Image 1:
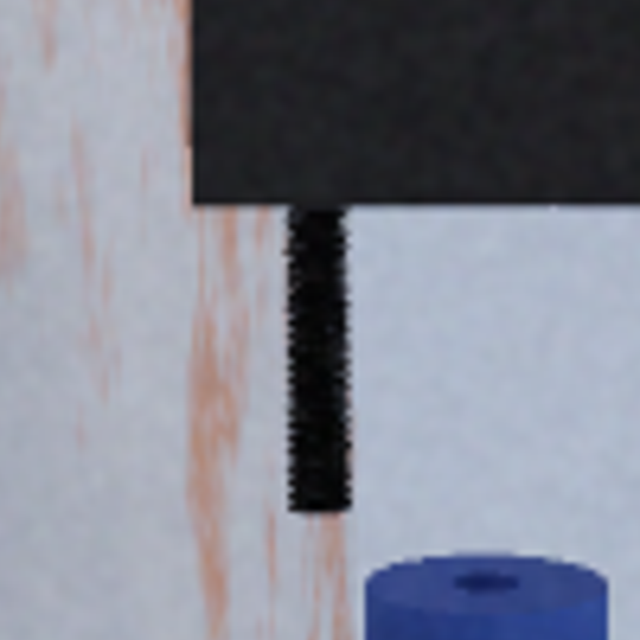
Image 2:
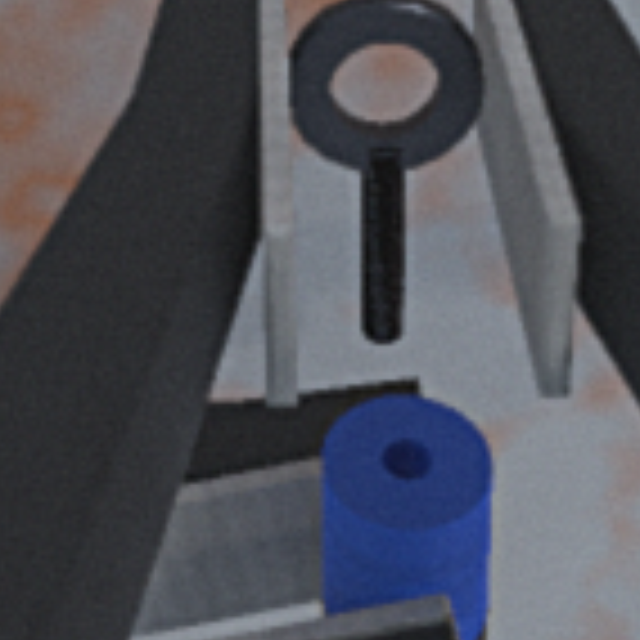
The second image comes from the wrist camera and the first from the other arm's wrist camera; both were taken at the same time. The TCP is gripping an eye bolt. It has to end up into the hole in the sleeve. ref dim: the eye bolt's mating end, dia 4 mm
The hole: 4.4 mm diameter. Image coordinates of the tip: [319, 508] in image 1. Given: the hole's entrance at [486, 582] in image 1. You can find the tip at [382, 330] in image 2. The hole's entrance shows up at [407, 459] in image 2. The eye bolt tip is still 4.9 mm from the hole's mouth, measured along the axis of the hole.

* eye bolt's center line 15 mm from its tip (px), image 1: [316, 256]
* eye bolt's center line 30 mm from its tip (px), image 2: [384, 44]
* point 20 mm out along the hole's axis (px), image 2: [409, 268]
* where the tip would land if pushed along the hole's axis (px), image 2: [382, 374]
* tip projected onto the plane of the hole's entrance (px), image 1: [320, 590]

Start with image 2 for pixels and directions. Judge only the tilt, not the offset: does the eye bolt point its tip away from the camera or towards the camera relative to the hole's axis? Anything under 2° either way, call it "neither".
neither

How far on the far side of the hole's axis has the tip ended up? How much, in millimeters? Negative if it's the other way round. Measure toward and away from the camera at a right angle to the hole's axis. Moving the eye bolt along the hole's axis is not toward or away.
9.8

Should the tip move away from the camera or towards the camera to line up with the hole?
towards

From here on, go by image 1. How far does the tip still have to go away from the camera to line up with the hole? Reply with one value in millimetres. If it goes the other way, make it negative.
1.7

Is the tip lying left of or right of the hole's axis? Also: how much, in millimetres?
left, 9.9 mm
